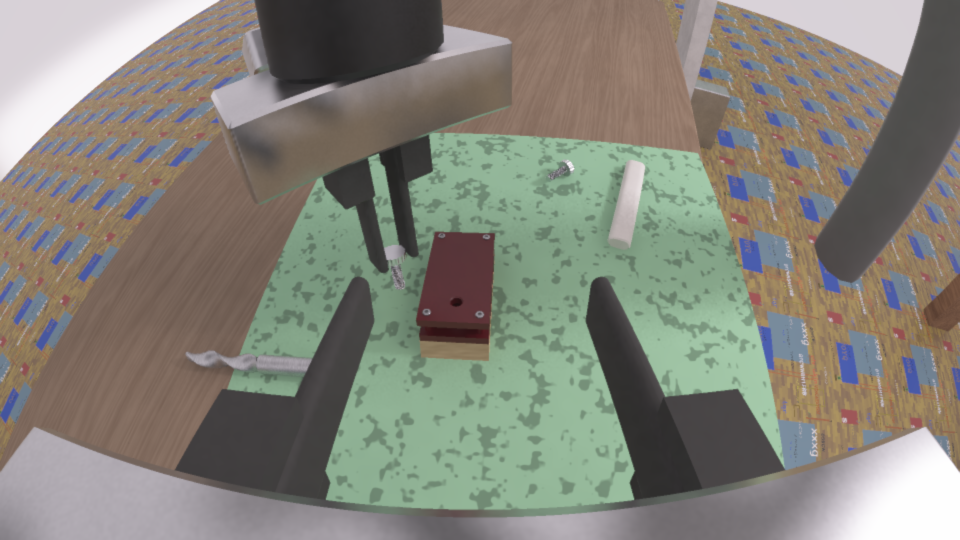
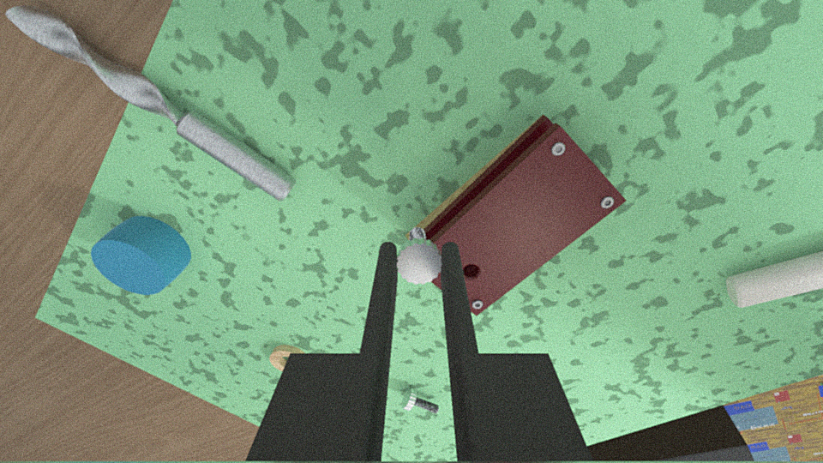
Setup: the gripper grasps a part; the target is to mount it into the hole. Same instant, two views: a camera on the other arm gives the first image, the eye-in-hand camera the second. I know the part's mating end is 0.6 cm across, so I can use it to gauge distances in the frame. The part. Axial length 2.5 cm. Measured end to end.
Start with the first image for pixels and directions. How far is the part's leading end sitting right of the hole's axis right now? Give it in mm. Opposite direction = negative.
-31.0

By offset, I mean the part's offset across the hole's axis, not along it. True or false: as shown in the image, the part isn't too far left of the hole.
False

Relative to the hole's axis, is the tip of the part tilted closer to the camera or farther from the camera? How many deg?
closer, 7 degrees

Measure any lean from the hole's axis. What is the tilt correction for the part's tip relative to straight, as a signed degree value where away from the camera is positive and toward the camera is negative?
+7°

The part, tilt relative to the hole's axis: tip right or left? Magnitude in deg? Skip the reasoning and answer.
right, 1 degree

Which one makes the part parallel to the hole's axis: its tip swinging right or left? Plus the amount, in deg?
left, 1 degree

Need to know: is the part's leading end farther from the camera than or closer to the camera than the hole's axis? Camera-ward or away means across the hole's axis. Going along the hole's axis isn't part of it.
farther
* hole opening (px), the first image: (456, 301)
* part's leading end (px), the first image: (400, 286)
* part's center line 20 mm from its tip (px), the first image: (394, 259)
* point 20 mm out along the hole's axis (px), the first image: (454, 277)
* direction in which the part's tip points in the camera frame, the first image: [0.06, 0.79, 0.61]
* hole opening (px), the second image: (471, 272)
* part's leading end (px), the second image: (417, 234)
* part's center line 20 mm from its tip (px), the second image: (419, 257)
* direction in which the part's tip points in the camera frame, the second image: [-0.04, -0.38, 0.92]
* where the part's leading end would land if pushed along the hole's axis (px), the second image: (417, 223)
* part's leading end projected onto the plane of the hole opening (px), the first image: (402, 296)
